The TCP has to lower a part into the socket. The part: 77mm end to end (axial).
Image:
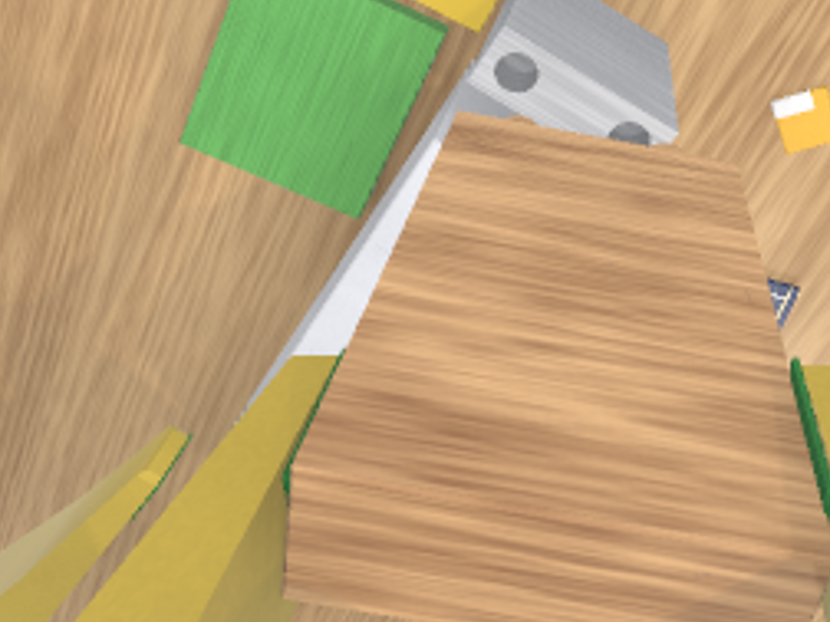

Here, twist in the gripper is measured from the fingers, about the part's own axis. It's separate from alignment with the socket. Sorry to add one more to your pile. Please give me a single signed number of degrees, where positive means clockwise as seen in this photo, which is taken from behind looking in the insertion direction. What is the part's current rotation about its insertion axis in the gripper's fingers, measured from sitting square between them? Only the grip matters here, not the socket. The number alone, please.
11
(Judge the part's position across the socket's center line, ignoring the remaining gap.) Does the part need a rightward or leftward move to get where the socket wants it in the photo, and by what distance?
Leftward, 5 mm
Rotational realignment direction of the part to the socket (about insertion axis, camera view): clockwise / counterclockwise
clockwise
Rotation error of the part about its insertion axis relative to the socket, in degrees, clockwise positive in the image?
-23
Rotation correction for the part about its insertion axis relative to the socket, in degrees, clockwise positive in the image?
+23
